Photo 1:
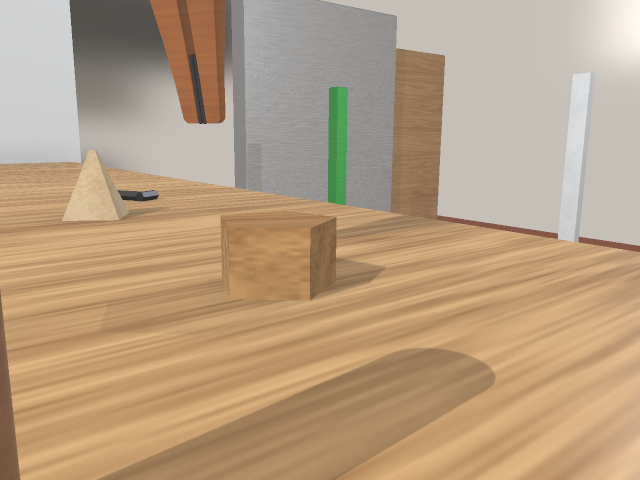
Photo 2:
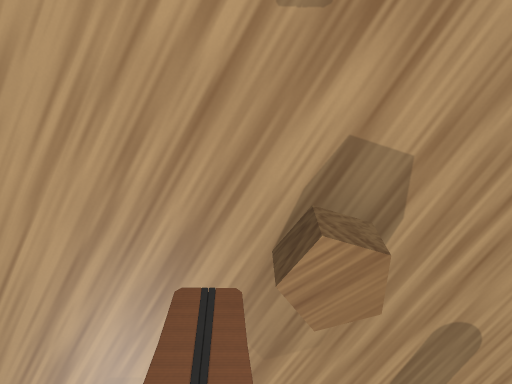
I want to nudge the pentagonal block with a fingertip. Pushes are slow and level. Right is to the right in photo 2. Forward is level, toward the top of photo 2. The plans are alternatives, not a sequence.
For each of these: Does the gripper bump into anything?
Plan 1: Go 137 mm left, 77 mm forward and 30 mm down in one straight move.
Yes
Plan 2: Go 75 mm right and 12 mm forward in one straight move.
No
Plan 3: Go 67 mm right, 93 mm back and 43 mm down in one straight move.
No
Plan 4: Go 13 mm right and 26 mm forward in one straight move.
No
